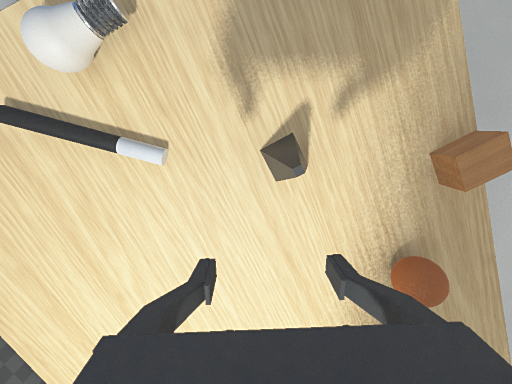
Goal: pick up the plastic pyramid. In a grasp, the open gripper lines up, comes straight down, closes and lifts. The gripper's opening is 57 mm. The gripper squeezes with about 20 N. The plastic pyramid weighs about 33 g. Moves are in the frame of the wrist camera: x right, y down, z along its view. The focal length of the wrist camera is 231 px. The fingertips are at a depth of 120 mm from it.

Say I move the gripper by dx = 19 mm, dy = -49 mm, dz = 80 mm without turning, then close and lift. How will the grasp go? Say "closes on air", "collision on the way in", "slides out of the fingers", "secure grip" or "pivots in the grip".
slides out of the fingers
